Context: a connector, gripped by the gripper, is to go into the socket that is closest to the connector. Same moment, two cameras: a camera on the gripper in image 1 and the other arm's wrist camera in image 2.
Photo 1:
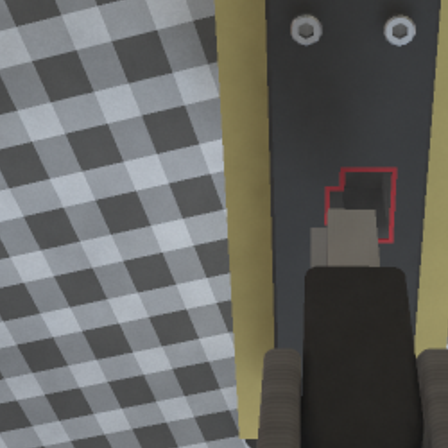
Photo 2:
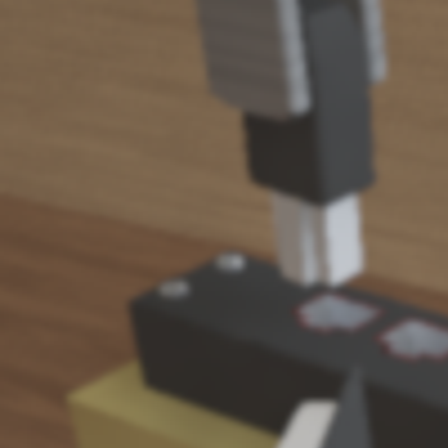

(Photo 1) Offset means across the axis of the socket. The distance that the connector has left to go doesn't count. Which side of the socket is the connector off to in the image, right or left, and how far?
Left, 3.0 mm
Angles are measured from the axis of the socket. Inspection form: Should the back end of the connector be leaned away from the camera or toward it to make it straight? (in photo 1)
The back end should be leaned 4° toward the camera.
